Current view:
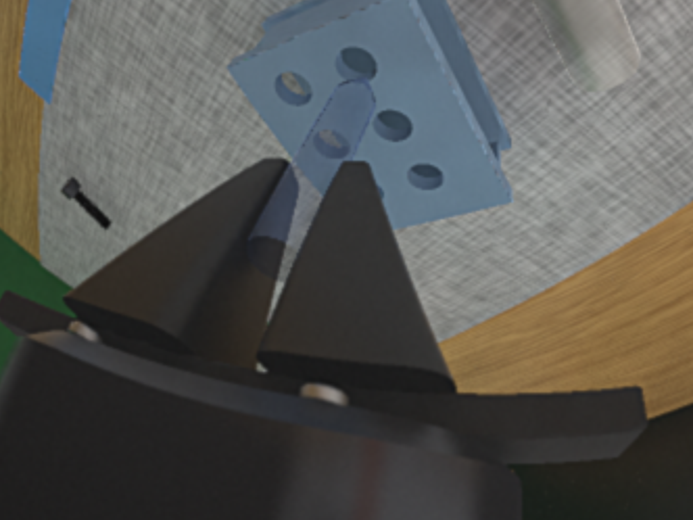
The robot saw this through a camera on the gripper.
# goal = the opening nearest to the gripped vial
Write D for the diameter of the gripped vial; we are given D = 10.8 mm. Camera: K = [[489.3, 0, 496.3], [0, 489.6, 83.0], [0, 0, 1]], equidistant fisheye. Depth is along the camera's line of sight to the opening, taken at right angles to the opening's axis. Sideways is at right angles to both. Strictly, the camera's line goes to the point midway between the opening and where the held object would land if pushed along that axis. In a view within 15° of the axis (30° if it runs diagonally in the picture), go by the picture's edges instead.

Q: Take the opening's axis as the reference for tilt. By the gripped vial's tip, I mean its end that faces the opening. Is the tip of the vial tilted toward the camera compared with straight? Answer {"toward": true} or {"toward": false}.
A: {"toward": false}
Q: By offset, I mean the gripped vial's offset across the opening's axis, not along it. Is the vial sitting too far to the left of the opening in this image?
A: No
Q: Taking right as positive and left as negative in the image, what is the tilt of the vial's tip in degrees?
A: 4°
